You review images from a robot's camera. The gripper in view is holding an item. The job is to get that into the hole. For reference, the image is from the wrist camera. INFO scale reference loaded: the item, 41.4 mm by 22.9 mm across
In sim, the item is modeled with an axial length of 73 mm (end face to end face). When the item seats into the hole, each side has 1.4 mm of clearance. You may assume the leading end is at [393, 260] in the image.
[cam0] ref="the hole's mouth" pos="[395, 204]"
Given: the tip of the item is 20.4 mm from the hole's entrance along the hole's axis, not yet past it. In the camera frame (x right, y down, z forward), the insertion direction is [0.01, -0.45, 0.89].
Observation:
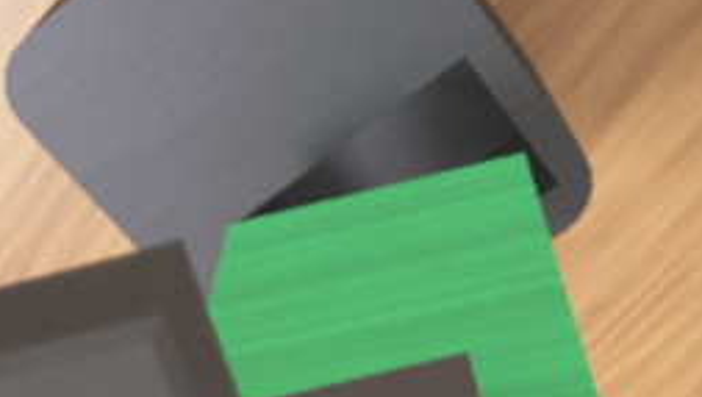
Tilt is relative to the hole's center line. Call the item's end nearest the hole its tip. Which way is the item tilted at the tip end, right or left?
Right
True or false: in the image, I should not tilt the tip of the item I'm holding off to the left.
False
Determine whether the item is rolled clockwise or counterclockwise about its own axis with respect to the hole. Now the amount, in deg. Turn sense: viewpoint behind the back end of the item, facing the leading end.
Clockwise, 22°
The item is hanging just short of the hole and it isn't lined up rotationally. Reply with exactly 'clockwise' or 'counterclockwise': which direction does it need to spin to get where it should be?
counterclockwise
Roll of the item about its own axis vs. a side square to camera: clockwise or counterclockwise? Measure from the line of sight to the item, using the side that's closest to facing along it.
Counterclockwise
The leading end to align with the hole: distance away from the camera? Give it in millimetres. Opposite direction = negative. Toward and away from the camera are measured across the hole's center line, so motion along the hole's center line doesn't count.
+0.5
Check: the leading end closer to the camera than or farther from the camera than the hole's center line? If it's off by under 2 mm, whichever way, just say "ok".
ok
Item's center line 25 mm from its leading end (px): [396, 353]
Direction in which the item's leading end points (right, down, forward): [0.05, -0.46, 0.89]
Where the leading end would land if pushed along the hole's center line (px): [386, 203]
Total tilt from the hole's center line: 3°
